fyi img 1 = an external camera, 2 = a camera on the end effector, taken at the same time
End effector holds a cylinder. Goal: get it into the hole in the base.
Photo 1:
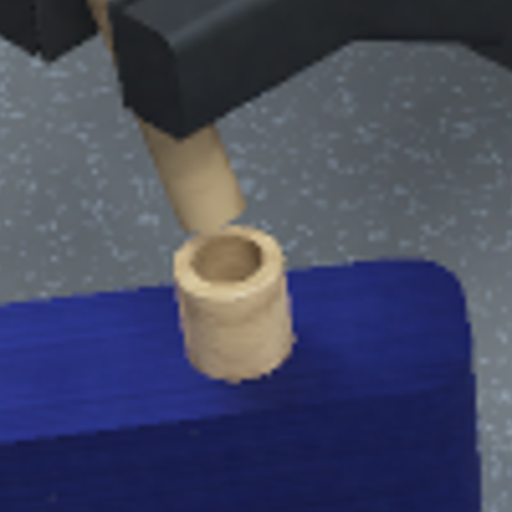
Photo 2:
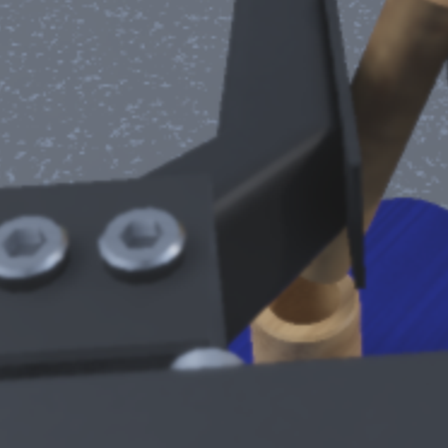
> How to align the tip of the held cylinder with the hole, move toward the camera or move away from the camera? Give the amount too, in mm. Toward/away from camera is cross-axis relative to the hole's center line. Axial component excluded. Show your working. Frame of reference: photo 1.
Photo 1: bottom at [212, 214], hole at [227, 259]
Photo 2: bottom at [315, 256], hole at [303, 296]
Let g be the gap along the axis, d the offset away from photo 1's camera, and s the offset to the right in photo 1
s ≈ -0.9 mm
In photo 1 it looks 5.0 mm out along the axis: 0.75 g + 0.66 d = 5.0
In photo 2 it looks 3.9 mm out along the axis: 0.71 g - 0.43 d - 0.56 s = 3.9
Solving: g = 5.6 mm, d = 1.3 mm
Answer: Toward, 1.3 mm
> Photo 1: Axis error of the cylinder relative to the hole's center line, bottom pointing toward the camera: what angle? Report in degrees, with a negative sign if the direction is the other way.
18
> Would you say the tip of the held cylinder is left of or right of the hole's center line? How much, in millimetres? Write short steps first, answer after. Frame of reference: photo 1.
Bottom at [212, 214], hole at [227, 259]
Gap along the axis ≈ 5.6 mm
Pushed straight in, it lands at [218, 253]
Its miss has a component of 8.0 px left
Scale that way ≈ 9.39 px/mm
Offset = 8.0 / 9.39 = 0.9 mm
Answer: Left, 0.9 mm
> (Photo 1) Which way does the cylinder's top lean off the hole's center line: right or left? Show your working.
Bottom at [212, 214]
10 mm back along its center line: [180, 132]
If it were straight, that would be at [202, 142]
The difference has a component of 20.4 px left
At about 9.71 px/mm, that's 20.4 / 9.71 = 2.1 mm
Its top leans asin(2.1 / 10) = 12° that way, so its bottom points right
Answer: Left
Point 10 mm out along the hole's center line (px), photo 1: [217, 189]
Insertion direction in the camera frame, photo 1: [0.00, 0.74, 0.67]
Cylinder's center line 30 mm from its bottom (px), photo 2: [417, 27]
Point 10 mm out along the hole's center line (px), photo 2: [299, 224]
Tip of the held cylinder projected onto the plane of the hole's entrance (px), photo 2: [317, 296]
